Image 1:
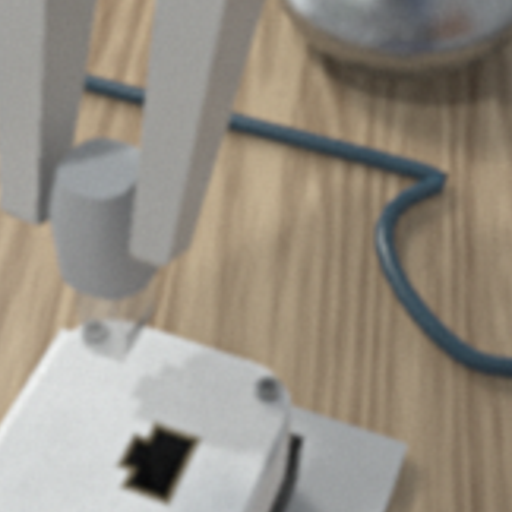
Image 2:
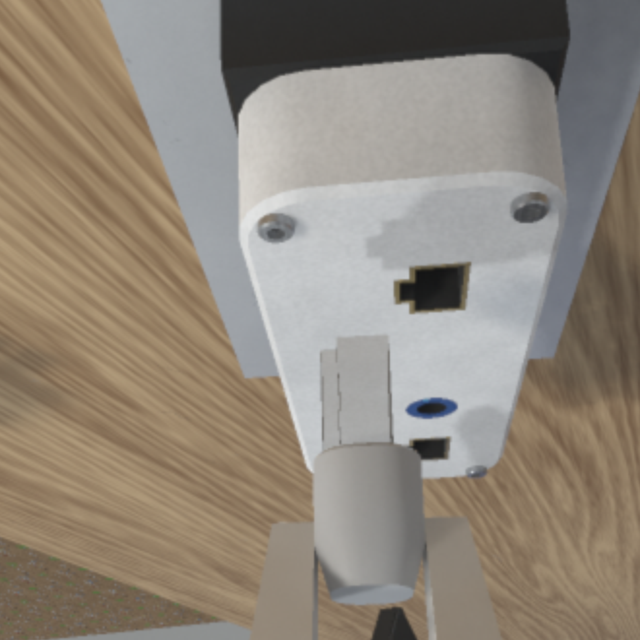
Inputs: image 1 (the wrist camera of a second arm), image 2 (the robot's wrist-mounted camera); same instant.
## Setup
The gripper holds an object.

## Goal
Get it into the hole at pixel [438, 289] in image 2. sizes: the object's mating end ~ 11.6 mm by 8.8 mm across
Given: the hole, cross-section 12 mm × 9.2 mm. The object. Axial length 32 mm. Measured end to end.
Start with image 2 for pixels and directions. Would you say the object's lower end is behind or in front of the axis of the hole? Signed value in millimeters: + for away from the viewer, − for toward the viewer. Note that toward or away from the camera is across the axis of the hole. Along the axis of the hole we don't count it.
-12

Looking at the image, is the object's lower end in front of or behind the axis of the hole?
In front

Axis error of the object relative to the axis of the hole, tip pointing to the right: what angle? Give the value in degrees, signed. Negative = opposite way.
0

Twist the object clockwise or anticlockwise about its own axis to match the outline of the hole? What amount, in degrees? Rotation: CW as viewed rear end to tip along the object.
Anticlockwise, 2 degrees

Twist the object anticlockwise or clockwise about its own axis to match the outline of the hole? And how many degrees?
Anticlockwise, 2 degrees
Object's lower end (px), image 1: (121, 330)
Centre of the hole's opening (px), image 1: (161, 462)
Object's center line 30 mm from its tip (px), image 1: (102, 181)
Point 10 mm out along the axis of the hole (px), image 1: (158, 428)
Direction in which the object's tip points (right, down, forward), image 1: [0.00, 0.56, 0.83]
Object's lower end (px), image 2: (362, 355)
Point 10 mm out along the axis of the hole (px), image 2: (442, 351)
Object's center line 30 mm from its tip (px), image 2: (371, 576)
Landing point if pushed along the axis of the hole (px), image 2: (358, 252)
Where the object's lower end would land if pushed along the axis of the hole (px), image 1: (127, 387)
